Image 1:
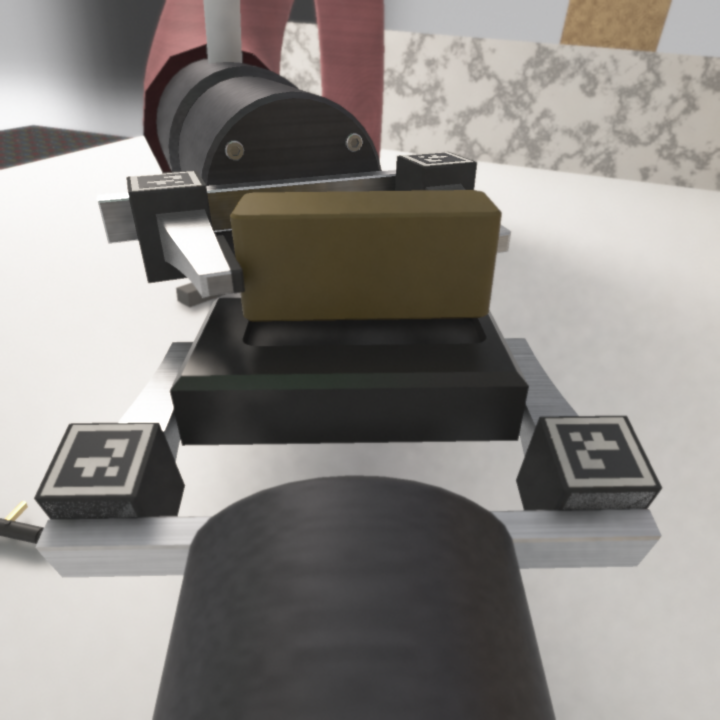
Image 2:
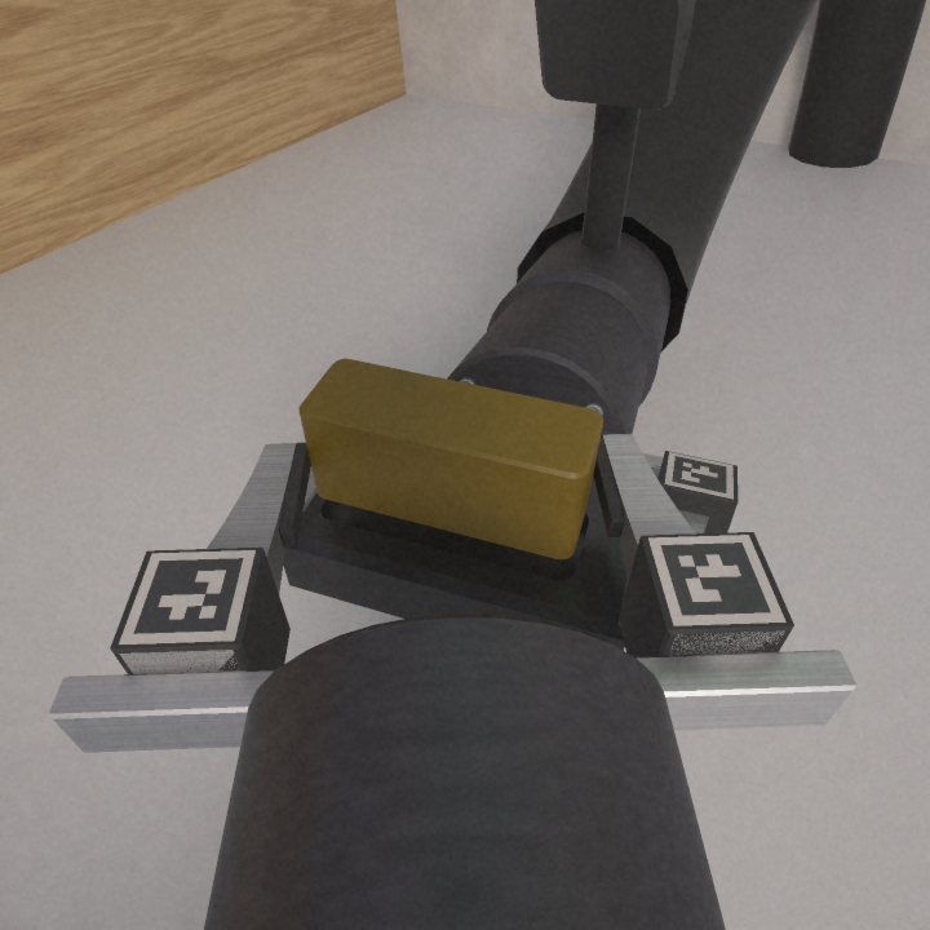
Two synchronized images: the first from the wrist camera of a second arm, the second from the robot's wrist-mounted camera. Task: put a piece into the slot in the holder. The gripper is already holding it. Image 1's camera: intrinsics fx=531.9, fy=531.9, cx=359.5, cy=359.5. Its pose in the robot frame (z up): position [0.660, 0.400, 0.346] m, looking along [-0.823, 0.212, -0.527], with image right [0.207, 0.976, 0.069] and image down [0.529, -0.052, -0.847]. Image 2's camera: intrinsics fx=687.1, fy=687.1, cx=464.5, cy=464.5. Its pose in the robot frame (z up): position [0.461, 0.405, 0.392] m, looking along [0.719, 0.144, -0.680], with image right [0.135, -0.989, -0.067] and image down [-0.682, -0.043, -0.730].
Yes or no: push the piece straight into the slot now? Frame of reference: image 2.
Yes. It's lined up and straight, so push it straight in.
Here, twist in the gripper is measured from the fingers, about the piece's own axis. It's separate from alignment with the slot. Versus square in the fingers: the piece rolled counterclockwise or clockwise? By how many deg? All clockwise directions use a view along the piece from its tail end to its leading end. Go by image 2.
Clockwise, 20.4°
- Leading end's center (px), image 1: [365, 302]
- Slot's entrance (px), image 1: [364, 324]
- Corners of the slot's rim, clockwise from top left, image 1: [253, 307], [471, 304], [489, 343], [239, 346]
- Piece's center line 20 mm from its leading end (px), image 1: [365, 214]
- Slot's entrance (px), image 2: [453, 514]
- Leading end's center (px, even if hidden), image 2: [451, 496]
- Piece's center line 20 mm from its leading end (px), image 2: [449, 421]
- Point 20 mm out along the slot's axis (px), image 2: [452, 442]
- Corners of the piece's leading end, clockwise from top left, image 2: [352, 442], [586, 497], [568, 561], [316, 496]
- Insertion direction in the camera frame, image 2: [0.00, 0.71, 0.70]
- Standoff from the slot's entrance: 0.005 m
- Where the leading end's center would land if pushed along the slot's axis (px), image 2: [451, 514]
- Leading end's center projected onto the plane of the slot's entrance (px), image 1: [365, 323]
